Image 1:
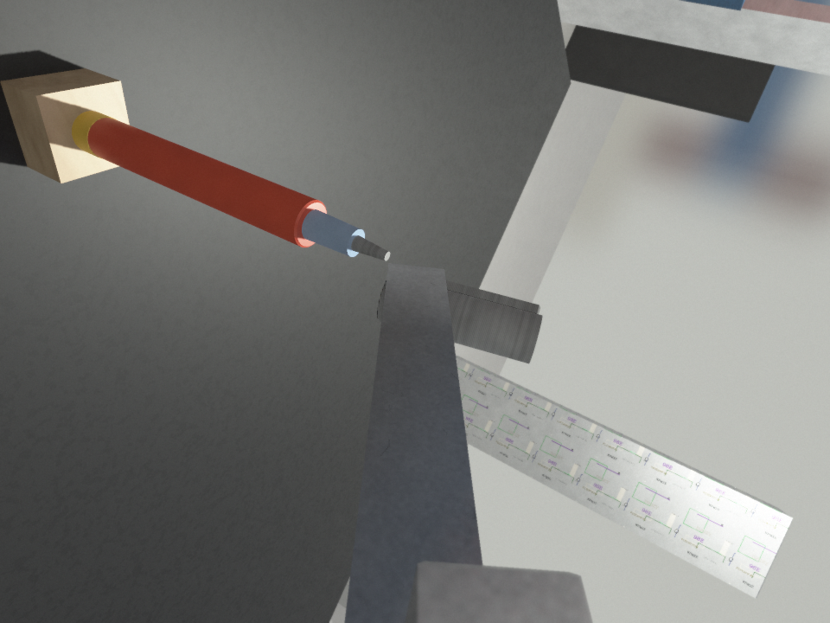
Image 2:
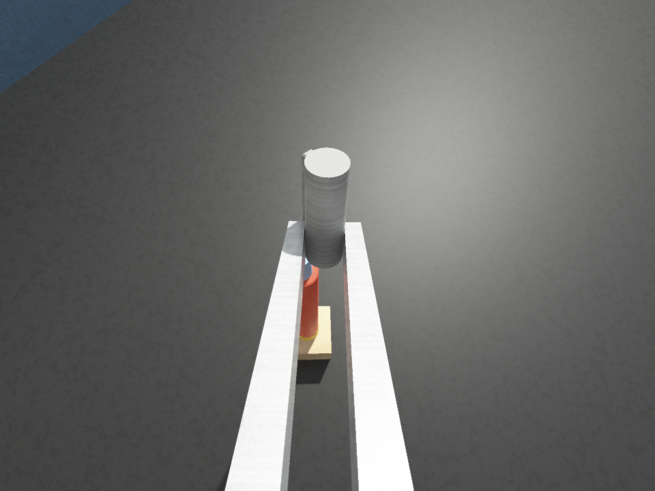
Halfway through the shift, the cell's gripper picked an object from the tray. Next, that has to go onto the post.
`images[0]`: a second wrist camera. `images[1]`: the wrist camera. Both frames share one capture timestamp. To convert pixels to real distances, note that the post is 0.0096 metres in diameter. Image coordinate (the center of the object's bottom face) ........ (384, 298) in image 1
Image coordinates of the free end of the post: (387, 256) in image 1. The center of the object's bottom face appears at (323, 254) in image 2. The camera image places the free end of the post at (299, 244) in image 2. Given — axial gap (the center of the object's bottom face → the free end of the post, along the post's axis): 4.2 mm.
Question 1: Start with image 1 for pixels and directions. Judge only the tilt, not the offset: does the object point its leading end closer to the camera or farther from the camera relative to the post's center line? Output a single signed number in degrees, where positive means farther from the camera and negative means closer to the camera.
-13

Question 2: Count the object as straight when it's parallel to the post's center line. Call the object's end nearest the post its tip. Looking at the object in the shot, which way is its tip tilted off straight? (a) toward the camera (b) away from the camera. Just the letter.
a

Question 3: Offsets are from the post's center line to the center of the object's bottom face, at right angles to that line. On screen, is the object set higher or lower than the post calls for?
lower

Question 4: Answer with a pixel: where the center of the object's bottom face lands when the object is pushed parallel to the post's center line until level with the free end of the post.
(372, 292)

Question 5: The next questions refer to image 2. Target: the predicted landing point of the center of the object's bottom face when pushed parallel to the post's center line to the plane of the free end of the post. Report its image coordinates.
(323, 258)

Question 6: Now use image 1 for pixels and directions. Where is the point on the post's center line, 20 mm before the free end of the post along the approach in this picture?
(448, 281)

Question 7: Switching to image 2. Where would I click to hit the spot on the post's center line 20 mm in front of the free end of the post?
(297, 220)

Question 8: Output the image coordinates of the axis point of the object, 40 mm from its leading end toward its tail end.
(327, 171)

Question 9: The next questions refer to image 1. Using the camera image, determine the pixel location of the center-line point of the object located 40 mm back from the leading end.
(523, 336)

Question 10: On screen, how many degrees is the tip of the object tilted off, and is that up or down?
8°, down

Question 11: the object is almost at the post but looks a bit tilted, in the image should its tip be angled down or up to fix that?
its tip should be angled up.

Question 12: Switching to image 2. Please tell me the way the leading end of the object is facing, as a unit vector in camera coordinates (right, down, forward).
[-0.03, 0.64, 0.76]
